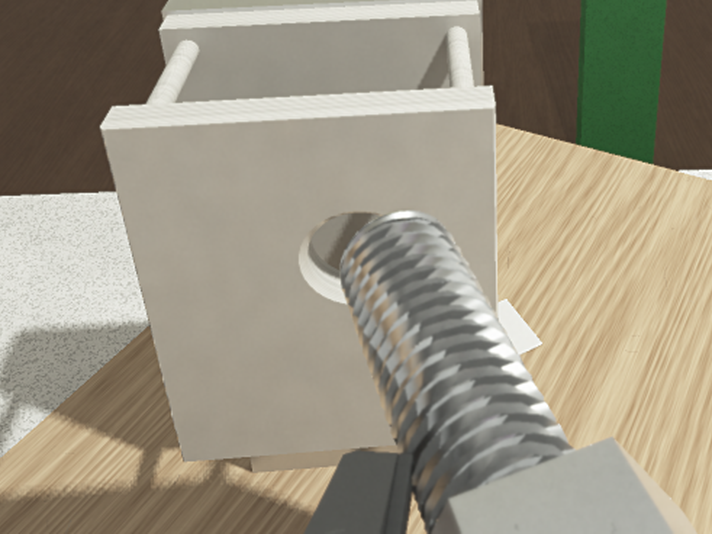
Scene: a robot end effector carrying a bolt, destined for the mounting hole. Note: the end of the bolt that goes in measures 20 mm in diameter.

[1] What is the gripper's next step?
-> Swing the bolt's back end 16° left and 6° to the far side, pivoting on its tip. Move the bolt 6.6 mm left and 21.0 mm to the far side. Then push it straight in.
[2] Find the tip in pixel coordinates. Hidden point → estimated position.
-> [396, 258]
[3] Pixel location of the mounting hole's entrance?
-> [359, 259]
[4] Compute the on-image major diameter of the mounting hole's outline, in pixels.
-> 105
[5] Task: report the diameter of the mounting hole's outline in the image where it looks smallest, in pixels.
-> 81
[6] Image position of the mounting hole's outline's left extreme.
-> [306, 258]
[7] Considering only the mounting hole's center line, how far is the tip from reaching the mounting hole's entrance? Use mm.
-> 23.5 mm
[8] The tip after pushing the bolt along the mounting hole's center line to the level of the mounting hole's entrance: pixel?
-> [397, 174]
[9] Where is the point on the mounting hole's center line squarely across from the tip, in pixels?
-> [352, 351]
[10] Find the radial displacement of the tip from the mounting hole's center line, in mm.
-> 22.1
